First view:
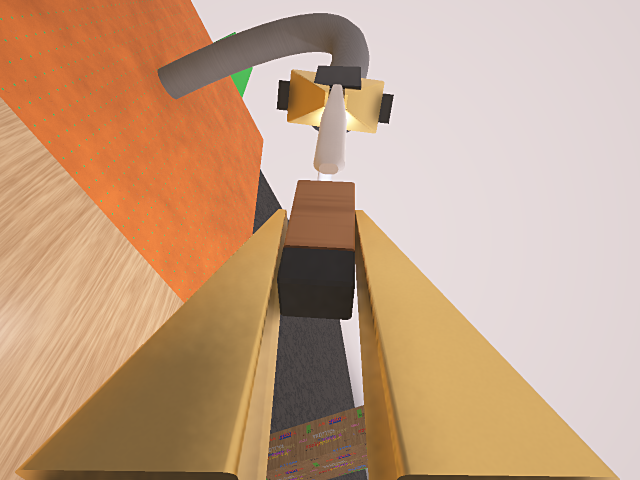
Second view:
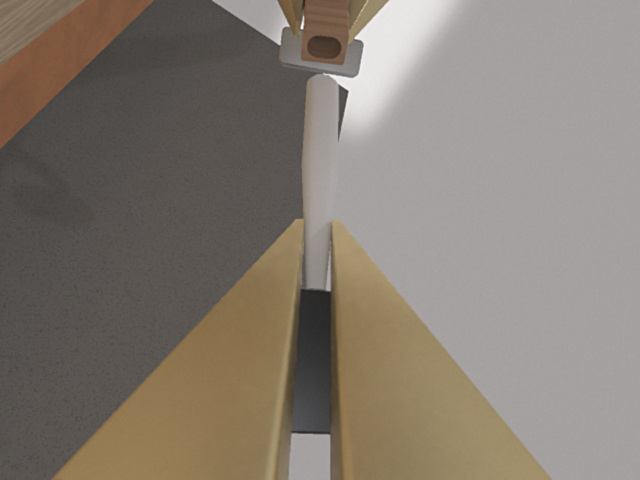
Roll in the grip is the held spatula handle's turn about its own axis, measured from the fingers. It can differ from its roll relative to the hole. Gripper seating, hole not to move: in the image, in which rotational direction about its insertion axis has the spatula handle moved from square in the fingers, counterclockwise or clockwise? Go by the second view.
Clockwise
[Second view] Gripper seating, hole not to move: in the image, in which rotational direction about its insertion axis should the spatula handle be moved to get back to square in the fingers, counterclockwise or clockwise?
Counterclockwise
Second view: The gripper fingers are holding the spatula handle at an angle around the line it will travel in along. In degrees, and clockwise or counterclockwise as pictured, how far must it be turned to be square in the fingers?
5 degrees, counterclockwise
